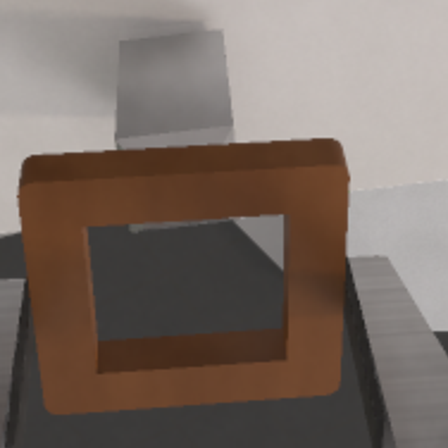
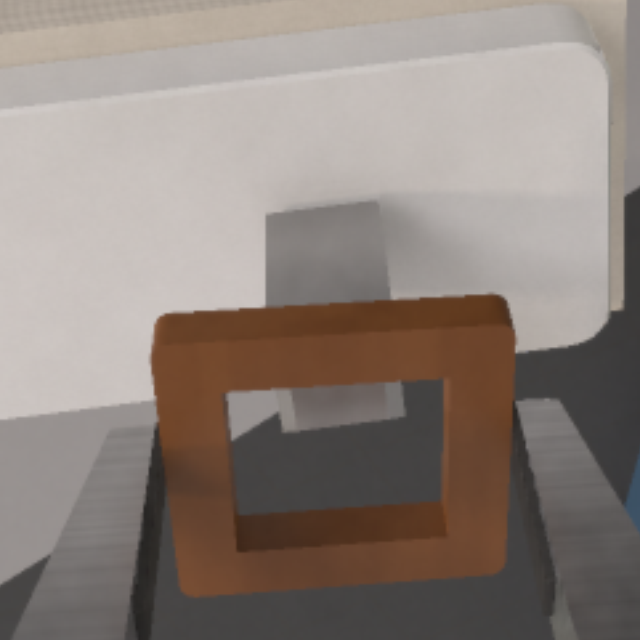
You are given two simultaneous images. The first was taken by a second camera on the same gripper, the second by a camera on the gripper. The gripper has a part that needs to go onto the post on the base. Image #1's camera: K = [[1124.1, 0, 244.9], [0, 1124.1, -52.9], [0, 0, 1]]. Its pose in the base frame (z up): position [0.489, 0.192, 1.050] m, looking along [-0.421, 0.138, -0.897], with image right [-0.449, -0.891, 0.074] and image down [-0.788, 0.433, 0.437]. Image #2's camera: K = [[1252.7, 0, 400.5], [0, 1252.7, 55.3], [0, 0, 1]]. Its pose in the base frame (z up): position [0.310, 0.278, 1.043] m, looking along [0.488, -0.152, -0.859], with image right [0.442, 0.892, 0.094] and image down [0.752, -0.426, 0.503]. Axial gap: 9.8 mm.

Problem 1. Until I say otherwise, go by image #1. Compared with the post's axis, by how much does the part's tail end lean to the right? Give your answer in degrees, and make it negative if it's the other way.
1
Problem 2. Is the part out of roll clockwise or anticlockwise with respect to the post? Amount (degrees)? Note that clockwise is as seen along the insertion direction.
clockwise, 5°
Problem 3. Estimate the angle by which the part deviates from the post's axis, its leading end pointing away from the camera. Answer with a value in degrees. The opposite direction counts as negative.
-2
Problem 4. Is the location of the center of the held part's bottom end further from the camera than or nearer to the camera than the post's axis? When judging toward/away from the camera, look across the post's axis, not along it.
further
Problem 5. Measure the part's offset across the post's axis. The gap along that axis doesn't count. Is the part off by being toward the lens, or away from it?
Away from the lens, 3.7 mm.
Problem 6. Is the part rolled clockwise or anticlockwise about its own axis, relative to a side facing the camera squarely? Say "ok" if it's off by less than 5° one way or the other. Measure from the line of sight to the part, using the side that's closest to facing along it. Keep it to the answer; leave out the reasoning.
ok
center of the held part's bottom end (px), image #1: [188, 265]
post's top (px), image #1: [181, 189]
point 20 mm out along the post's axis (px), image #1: [185, 303]
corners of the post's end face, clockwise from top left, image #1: [132, 159], [220, 149], [228, 218], [143, 229]
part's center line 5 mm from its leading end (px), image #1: [189, 296]
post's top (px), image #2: [338, 392]
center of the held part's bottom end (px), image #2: [337, 432]
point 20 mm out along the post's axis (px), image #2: [348, 532]
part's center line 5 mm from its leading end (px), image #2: [339, 467]
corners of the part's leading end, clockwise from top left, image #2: [152, 311], [508, 290], [497, 537], [184, 560]
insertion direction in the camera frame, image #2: [-0.09, -0.50, 0.86]
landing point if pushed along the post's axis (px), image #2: [333, 369]
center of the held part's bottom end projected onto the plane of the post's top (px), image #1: [185, 213]
